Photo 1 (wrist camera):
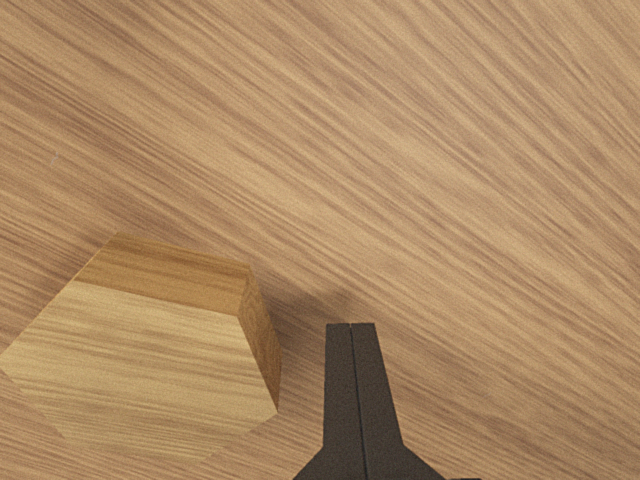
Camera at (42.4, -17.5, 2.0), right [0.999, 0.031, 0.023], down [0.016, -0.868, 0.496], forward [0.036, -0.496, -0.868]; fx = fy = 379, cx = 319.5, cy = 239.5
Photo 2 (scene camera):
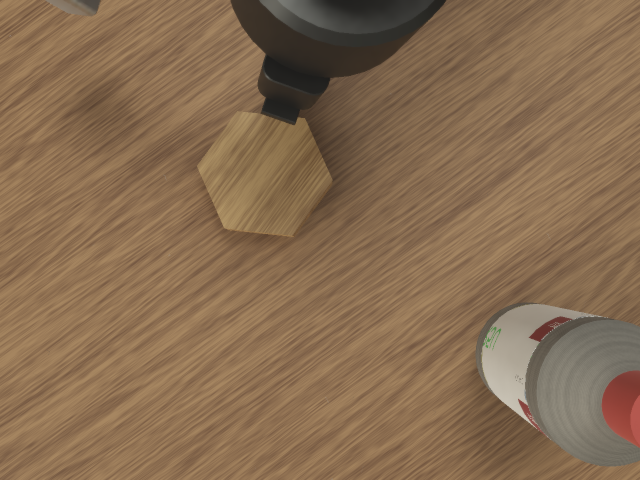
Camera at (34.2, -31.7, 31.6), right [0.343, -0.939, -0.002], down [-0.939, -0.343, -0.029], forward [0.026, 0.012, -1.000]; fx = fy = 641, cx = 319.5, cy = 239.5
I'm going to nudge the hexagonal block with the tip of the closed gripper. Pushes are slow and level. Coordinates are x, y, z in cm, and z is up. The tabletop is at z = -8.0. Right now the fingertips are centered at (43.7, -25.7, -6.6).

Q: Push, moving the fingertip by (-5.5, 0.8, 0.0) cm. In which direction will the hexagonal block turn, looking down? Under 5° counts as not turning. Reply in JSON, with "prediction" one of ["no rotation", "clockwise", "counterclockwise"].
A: {"prediction": "counterclockwise"}
